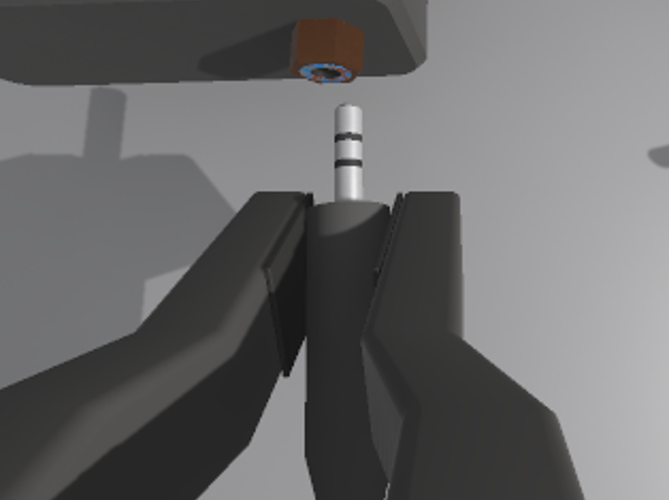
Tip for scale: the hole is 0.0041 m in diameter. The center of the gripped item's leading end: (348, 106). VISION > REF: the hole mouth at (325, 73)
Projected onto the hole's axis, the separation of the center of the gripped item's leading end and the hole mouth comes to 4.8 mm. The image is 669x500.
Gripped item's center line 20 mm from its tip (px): (349, 256)
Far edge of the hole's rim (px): (325, 78)
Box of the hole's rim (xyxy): [310, 67, 341, 78]
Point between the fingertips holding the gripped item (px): (360, 241)
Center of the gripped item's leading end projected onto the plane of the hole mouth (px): (349, 72)
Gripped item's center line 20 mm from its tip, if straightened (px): (340, 257)
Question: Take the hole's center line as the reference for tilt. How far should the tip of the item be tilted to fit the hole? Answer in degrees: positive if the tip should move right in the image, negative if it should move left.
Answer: +2.9°
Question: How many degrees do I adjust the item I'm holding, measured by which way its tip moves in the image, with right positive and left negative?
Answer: 2.9°
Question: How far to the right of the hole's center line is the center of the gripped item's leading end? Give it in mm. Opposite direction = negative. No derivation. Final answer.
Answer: 3.1
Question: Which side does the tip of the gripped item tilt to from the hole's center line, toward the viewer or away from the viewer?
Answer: Away
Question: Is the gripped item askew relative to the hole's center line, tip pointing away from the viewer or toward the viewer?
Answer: Away
